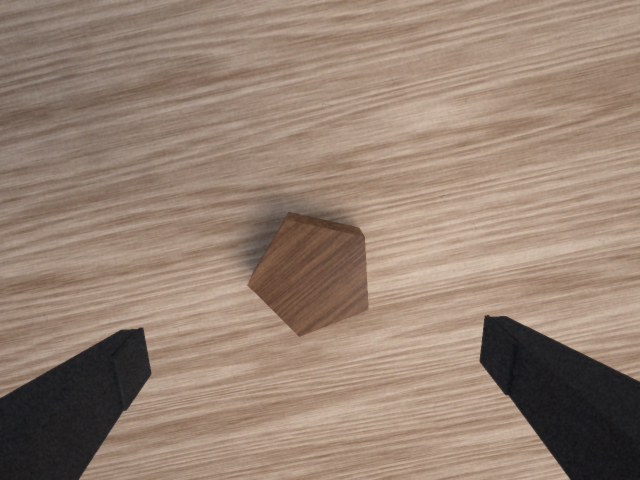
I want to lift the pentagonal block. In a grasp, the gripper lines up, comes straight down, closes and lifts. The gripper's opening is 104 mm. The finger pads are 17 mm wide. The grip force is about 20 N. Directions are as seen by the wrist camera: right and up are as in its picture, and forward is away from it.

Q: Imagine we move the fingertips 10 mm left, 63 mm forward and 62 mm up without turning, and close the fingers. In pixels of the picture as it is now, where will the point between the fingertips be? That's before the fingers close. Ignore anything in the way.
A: (297, 180)

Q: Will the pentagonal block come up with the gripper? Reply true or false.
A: false

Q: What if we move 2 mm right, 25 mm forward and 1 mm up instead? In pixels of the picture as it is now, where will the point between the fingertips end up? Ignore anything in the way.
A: (321, 321)

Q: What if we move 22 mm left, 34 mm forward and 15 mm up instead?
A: (262, 283)
